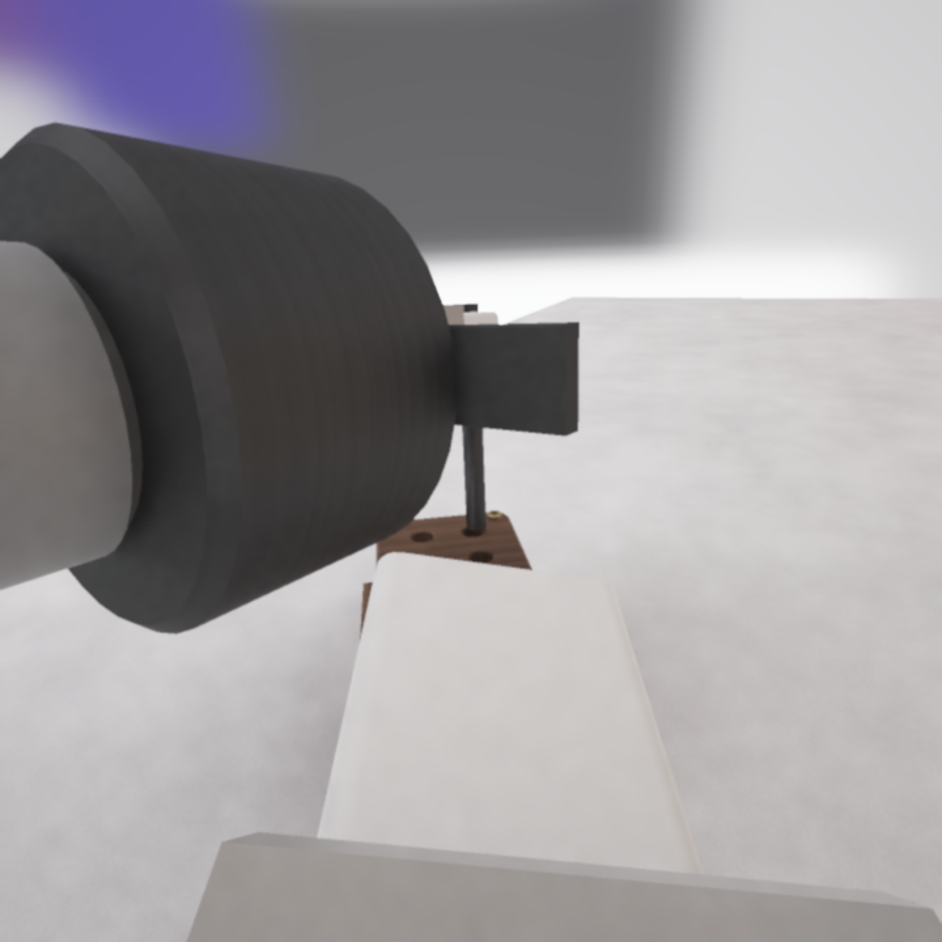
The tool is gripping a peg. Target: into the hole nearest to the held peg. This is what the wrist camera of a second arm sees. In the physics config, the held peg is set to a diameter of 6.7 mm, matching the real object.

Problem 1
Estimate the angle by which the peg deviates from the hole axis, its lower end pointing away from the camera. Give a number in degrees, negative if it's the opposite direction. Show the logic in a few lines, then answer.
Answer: If it were straight, the peg would be seen about 63° from end-on
It's seen about 69° from end-on
Its rear end leans 69 - 63 = 6° further from the camera, so its lower end points nearer to the camera
So: -6
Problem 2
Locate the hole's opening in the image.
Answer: (473, 531)
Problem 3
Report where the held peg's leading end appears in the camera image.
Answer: (476, 526)
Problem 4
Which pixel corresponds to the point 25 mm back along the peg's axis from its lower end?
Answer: (473, 453)
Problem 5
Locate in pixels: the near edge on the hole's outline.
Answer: (473, 536)
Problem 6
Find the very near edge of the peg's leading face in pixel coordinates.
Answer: (476, 530)
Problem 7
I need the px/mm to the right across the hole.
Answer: 3.0
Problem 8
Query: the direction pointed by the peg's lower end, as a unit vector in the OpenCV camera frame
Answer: [0.04, 0.96, 0.26]
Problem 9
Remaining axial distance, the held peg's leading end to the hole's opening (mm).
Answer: 2.1 mm
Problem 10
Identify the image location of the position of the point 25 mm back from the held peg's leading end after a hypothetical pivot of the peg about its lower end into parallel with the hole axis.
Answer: (473, 456)
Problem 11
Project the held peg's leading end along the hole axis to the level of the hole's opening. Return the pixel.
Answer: (476, 532)
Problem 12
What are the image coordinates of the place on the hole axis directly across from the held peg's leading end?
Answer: (472, 525)
